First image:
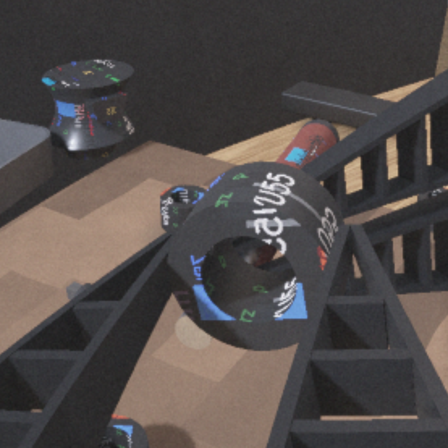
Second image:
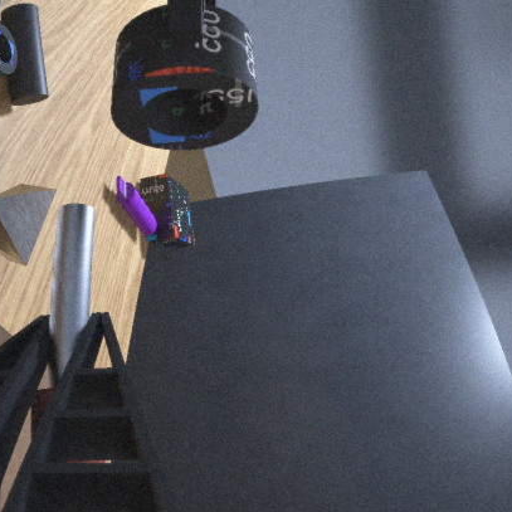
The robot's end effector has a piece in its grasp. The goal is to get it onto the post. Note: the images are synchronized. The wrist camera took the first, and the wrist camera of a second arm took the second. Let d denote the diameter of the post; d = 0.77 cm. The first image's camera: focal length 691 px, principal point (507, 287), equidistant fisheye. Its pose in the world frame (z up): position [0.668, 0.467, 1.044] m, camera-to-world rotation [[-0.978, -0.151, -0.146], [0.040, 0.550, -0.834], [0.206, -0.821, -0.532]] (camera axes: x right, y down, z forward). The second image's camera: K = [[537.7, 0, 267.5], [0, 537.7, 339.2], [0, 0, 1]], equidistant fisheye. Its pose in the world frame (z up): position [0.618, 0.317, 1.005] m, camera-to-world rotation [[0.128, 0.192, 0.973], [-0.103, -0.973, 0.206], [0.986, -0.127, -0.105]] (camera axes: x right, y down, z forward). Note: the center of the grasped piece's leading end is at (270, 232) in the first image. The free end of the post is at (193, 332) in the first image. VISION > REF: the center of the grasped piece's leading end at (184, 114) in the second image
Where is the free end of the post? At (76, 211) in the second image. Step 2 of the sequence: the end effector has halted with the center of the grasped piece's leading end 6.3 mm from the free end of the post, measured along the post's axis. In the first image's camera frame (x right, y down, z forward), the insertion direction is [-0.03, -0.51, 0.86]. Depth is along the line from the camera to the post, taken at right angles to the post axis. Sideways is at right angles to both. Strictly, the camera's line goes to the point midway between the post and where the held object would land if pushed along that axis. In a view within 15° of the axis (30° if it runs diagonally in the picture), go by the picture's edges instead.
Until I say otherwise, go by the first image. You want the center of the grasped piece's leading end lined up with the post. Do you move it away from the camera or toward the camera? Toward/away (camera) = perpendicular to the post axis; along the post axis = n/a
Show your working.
The first image: leading end at (270, 232), post at (193, 332)
The second image: leading end at (184, 114), post at (76, 211)
Let g be the gap along the axis, d the offset away from the first image's camera, and s the offset to the right in the first image
s ≈ 2.5 mm
In the first image it looks -20.2 mm out along the axis: 0.66 g + 0.75 d - 0.01 s = -20.2
In the second image it looks 18.1 mm out along the axis: 0.89 g - 0.37 d + 0.25 s = 18.1
Solving: g = 6.2 mm, d = -32.3 mm
=> Away
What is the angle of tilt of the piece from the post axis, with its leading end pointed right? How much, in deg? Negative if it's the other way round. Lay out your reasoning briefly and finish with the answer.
Leading end at (270, 232)
10 mm back along its center line: (255, 264)
If it were straight, that would be at (252, 262)
The difference has a component of 3.6 px right
At about 6.62 px/mm, that's 3.6 / 6.62 = 0.5 mm
Its back end leans asin(0.5 / 10) = 3° that way, so its leading end points left
=> -3
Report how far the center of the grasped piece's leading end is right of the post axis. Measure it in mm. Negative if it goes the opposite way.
2.5
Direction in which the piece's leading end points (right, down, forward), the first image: [-0.07, -0.53, 0.84]
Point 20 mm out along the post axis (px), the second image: (85, 131)
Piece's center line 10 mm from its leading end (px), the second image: (184, 69)
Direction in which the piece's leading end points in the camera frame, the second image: [0.08, 0.98, -0.18]
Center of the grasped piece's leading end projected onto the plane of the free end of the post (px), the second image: (183, 144)
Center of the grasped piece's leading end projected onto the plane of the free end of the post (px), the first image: (280, 216)
